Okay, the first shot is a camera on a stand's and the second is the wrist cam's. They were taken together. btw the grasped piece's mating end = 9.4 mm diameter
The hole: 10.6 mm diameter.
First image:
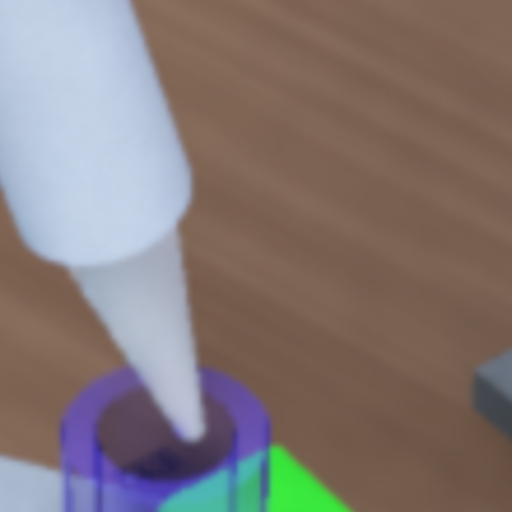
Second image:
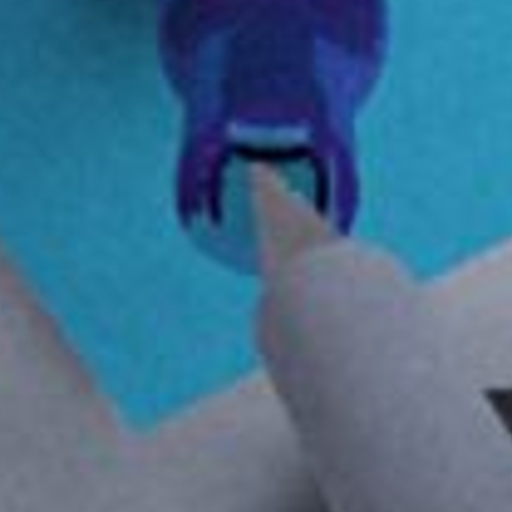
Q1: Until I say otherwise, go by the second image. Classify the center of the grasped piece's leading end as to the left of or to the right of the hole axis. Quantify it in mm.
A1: 1 mm left
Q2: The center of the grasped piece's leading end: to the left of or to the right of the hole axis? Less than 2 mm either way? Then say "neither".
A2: neither
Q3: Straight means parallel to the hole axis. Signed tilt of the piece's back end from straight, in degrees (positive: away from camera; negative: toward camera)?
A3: +5°
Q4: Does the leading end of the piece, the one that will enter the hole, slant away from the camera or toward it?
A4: toward
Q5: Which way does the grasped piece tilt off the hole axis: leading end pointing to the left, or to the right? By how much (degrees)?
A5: 14° left
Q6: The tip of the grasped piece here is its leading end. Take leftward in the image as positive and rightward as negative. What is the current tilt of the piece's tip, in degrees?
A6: 14°
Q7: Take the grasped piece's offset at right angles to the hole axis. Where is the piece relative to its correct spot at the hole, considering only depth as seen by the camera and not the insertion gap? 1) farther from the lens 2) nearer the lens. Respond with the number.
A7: 2
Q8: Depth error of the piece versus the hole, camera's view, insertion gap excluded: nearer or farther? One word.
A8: nearer
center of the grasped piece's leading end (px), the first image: (191, 431)
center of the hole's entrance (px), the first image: (165, 432)
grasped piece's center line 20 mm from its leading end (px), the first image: (122, 248)
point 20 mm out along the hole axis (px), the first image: (166, 231)
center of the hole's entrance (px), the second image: (267, 193)
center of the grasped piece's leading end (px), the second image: (258, 173)
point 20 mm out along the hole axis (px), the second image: (263, 287)
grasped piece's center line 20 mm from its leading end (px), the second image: (319, 285)
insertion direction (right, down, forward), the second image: [-0.11, -0.41, 0.91]
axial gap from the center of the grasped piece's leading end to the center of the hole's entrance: 2 mm
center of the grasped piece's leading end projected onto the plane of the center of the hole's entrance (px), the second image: (258, 166)
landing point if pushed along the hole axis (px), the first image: (191, 446)
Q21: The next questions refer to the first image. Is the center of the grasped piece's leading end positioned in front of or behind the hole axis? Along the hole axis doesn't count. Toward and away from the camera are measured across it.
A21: in front
